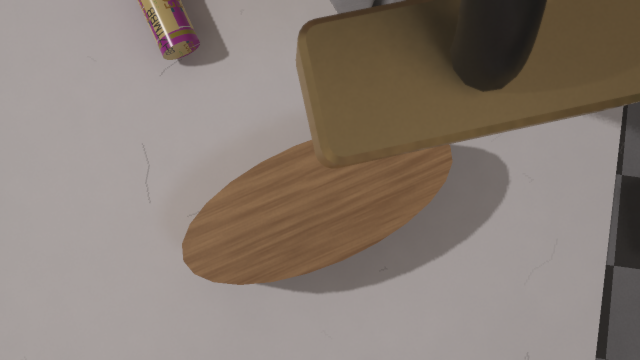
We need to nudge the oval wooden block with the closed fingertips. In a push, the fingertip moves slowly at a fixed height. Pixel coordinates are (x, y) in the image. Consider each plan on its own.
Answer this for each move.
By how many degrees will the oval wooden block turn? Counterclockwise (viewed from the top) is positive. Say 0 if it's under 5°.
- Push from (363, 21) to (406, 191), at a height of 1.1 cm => -30
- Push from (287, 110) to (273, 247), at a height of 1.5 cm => 33
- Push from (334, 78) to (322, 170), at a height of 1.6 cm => 0
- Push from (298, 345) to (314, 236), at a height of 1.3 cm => 0
